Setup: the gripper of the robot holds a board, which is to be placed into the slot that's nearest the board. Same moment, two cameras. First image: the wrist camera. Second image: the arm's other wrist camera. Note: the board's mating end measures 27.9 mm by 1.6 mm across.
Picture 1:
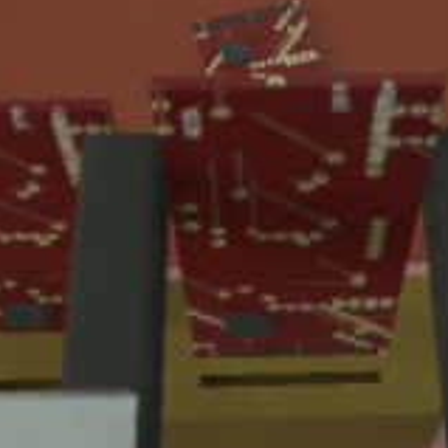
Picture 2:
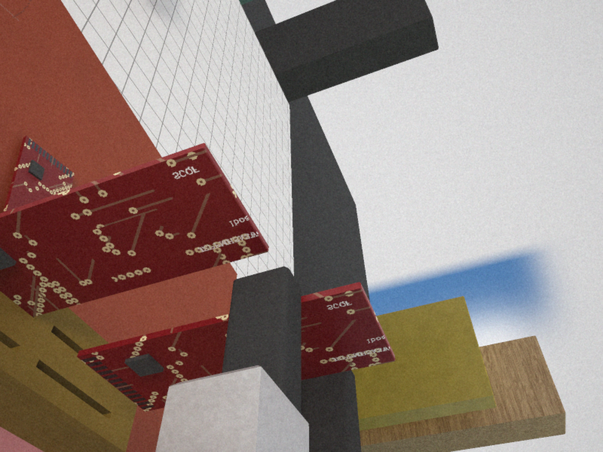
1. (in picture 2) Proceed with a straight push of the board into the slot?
Yes. It's lined up and straight, so guide it straight in.
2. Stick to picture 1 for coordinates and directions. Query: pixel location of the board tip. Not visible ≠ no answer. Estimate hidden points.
(291, 352)
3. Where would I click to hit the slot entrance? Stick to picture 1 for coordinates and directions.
(290, 379)
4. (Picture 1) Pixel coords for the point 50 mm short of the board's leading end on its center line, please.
(296, 175)
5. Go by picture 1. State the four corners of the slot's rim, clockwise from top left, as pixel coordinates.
(199, 375), (381, 370), (382, 382), (199, 387)
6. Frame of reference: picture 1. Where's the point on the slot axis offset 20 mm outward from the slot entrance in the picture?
(291, 327)
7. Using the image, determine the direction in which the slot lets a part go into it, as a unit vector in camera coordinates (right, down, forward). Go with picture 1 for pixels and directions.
[-0.01, 0.52, 0.85]
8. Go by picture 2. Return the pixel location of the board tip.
(113, 383)
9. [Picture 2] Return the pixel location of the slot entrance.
(76, 391)
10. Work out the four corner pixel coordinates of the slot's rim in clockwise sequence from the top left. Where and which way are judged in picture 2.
(39, 359), (111, 412), (109, 419), (35, 366)
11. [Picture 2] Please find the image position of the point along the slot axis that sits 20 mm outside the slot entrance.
(144, 376)
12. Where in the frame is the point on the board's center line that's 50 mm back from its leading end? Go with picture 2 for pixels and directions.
(303, 341)
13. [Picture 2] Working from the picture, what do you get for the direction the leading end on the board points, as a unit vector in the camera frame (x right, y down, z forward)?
[-0.93, 0.26, 0.25]
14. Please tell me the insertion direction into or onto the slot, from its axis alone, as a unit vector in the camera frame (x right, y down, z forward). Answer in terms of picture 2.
[-0.93, 0.27, 0.25]
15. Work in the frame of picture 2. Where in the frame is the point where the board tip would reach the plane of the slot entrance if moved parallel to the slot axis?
(76, 391)
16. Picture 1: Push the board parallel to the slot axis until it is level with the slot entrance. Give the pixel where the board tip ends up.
(290, 379)
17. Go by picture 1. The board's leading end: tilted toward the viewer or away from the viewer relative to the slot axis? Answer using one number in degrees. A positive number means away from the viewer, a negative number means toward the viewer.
0
